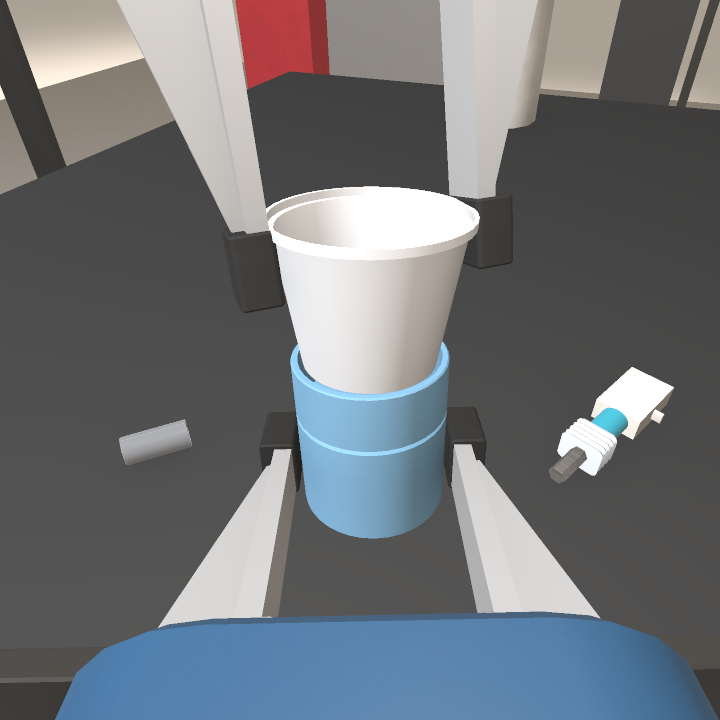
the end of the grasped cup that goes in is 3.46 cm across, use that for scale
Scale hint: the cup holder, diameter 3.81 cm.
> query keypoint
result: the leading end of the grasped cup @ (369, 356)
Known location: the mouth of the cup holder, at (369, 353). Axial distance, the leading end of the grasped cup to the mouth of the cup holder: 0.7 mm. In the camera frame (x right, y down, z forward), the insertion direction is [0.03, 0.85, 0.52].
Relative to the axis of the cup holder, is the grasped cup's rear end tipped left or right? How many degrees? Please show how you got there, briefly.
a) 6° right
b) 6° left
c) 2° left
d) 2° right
Leading end at (369, 356)
30 mm back along its center line: (369, 244)
If it were straight, that would be at (366, 245)
The difference has a component of 3.5 px right
At about 4.34 px/mm, that's 3.5 / 4.34 = 0.8 mm
Its rear end leans asin(0.8 / 30) = 2° that way, so its leading end points left
=> d
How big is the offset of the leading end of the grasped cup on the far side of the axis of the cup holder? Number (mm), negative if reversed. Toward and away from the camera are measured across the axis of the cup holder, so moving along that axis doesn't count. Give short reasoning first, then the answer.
Leading end at (369, 356), cup holder at (369, 353)
Gap along the axis ≈ 0.7 mm
Pushed straight in, it lands at (369, 358)
Its miss has a component of 5.3 px to the near side
Scale that way ≈ 1.98 px/mm
Offset = 5.3 / 1.98 = 2.7 mm
=> -2.7
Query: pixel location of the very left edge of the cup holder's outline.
(297, 355)
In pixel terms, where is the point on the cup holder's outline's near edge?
(370, 394)
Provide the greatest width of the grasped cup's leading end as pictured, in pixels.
134 px
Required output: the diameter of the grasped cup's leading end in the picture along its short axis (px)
68 px
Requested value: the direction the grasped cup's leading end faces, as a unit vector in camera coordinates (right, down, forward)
[0.01, 0.86, 0.51]
